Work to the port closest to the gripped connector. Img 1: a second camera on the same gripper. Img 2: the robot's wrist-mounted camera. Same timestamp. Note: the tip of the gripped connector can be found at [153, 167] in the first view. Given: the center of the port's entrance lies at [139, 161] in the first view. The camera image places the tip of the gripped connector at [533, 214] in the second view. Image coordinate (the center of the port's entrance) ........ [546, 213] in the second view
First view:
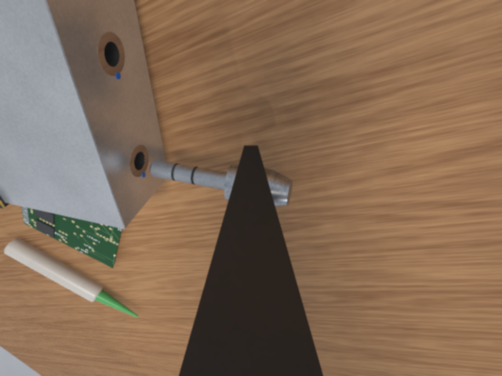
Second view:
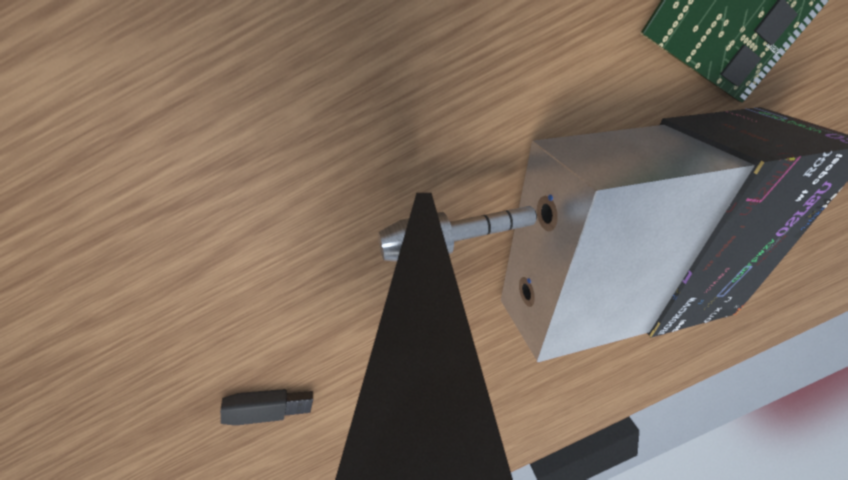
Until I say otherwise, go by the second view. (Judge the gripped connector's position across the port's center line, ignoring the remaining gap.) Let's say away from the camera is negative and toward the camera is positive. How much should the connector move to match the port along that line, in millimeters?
-2 mm

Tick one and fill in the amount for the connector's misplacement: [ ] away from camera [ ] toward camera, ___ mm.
Toward camera, 2 mm

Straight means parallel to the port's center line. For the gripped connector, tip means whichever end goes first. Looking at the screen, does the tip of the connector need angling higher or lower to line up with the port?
Lower

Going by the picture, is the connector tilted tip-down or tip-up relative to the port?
tip-up

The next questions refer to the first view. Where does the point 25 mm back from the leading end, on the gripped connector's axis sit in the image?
[217, 179]

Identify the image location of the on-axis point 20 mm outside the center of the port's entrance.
[190, 169]

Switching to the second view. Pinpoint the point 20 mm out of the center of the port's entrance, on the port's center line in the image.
[491, 223]

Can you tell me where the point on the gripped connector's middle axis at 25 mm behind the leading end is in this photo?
[461, 229]

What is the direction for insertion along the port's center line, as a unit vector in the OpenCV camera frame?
[0.96, -0.17, 0.21]

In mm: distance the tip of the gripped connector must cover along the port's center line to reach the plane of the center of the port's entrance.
6 mm

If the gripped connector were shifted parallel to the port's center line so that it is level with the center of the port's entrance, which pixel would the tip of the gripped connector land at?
[549, 212]

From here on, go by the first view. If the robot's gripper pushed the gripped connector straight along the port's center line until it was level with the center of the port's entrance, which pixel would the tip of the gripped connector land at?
[138, 165]

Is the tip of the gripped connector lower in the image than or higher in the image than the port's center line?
lower

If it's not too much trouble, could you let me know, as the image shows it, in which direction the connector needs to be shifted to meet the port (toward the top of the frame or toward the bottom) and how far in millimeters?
Toward the top of the frame, 2 mm

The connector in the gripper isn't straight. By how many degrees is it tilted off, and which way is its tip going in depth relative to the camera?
2°, tip away from the camera

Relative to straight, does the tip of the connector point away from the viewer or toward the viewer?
away
